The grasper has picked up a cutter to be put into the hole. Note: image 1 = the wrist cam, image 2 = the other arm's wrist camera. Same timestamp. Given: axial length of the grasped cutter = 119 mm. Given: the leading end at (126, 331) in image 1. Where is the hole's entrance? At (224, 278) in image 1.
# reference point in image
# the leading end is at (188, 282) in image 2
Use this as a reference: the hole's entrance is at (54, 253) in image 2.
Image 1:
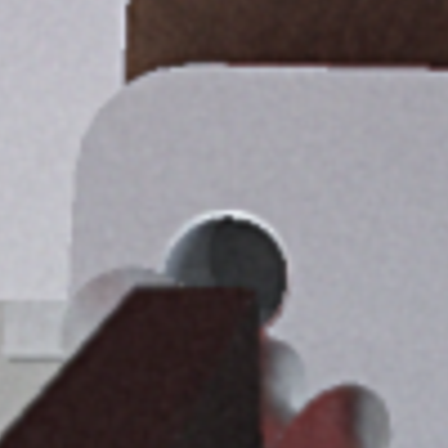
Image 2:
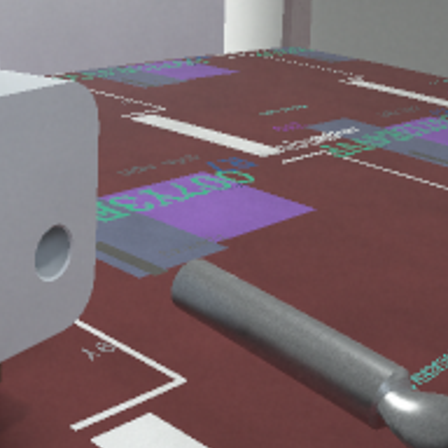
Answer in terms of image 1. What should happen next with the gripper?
Tilt the cutter's tail end 16° to the left, pivoting on its leading end. Move the cutter 3.6 mm to the right and 1.6 mm toward the top of the picture. Then push it straight in.
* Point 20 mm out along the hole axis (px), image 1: (193, 297)
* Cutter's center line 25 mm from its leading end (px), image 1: (163, 360)
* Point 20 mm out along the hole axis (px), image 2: (126, 277)
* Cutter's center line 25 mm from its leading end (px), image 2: (276, 332)
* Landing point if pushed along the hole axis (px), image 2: (64, 241)
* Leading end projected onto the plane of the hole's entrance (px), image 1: (186, 295)
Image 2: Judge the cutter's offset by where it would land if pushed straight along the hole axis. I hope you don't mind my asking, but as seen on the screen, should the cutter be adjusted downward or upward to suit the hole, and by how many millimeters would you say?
Downward, 3.1 mm
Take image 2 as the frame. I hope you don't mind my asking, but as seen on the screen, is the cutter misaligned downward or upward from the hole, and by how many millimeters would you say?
Upward, 3.1 mm
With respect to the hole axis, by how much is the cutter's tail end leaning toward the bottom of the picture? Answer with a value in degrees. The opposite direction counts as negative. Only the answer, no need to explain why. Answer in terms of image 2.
+8
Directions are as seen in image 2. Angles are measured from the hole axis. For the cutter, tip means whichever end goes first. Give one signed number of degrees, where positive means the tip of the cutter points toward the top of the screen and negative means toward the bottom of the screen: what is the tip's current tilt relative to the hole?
8
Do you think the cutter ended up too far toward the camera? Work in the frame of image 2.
No
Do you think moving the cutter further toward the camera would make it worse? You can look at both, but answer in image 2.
No
